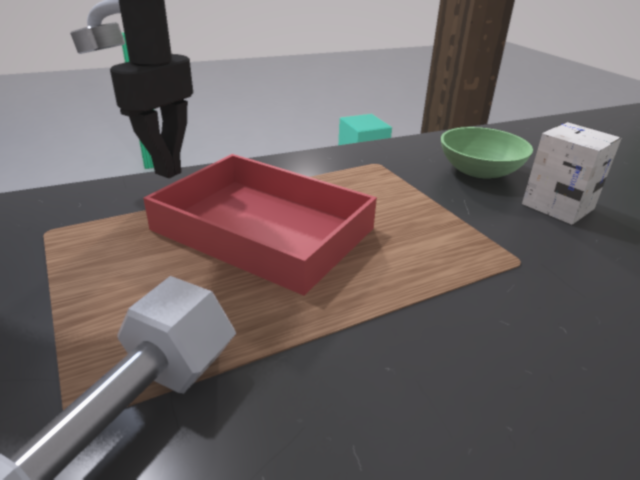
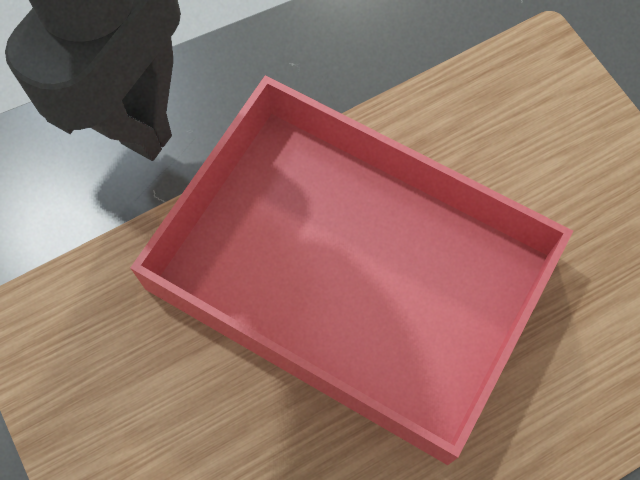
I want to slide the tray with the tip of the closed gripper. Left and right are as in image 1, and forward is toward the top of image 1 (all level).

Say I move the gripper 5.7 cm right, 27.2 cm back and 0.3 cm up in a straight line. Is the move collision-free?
No.
